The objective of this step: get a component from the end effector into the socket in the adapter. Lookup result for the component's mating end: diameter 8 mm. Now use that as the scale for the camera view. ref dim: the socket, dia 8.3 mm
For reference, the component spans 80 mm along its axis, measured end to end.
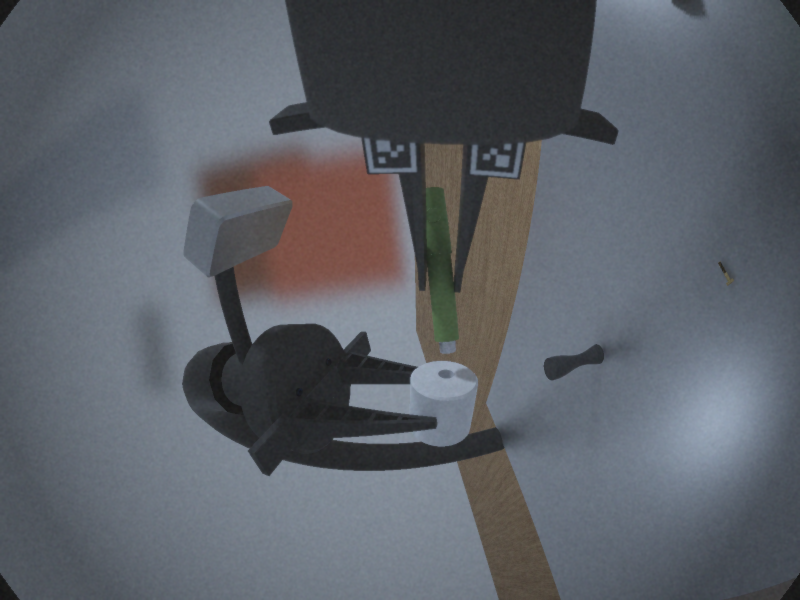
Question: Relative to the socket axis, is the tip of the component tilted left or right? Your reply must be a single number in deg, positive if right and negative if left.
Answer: 10
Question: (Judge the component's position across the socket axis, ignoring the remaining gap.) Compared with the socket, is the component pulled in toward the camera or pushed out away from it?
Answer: Pushed out
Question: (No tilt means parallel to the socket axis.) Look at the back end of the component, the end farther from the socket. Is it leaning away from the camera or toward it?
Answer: Away
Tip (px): (447, 351)
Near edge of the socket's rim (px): (445, 378)
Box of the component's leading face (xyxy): [440, 349, 455, 353]
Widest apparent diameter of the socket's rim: 16 px
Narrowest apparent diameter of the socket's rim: 9 px
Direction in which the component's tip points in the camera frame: [0.11, 0.99, 0.06]
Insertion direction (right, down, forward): [0.00, 0.94, 0.35]
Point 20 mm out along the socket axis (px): (449, 339)
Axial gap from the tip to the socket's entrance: 1.18 cm
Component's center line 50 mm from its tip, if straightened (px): (454, 251)
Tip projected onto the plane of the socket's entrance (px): (446, 371)
